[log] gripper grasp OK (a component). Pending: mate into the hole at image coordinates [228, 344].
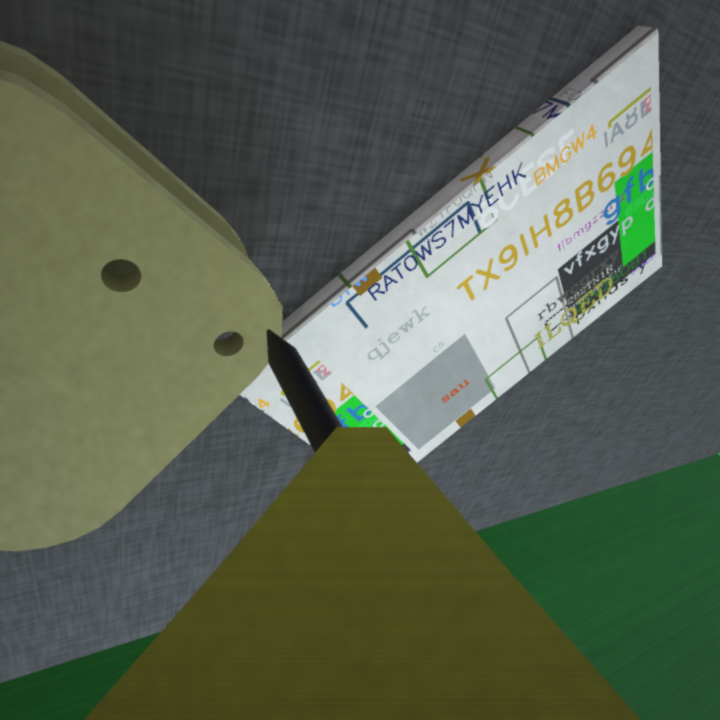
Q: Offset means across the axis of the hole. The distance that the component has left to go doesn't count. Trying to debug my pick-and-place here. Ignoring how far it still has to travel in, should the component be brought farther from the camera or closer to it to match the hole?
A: Farther

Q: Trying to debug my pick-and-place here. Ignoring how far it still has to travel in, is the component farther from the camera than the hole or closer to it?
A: Closer

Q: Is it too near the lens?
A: Yes

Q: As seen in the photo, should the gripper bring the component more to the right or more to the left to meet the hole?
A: It should bring it more to the left.

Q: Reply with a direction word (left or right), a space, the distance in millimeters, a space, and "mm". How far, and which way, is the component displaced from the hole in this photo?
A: right 7.7 mm

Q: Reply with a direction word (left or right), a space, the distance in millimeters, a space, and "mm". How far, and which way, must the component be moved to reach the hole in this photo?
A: left 7.7 mm
